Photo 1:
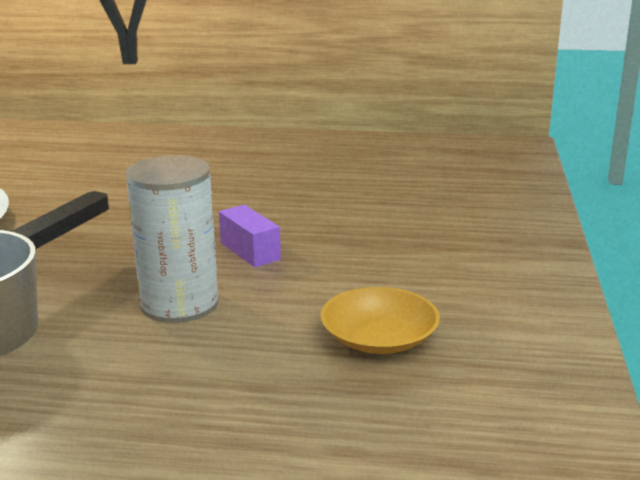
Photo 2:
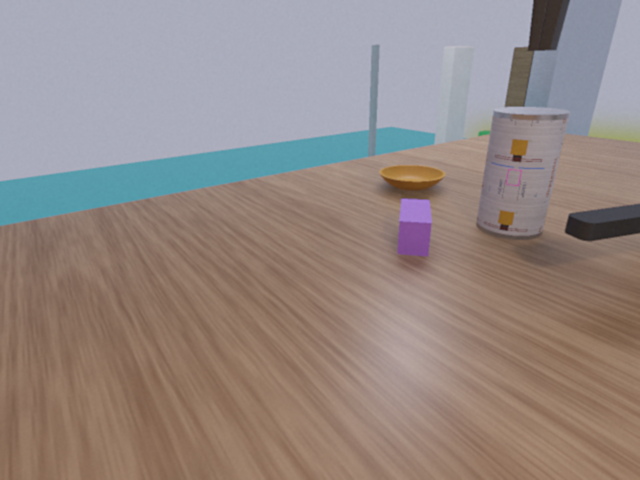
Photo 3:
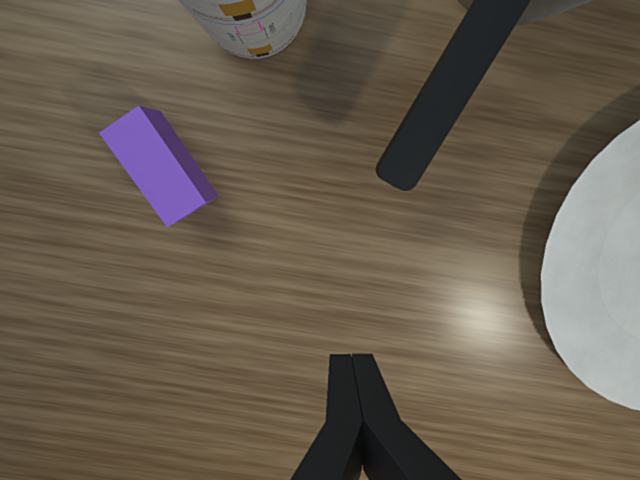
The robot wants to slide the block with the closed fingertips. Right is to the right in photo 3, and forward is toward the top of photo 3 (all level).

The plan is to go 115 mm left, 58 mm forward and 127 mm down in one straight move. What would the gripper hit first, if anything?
Nothing
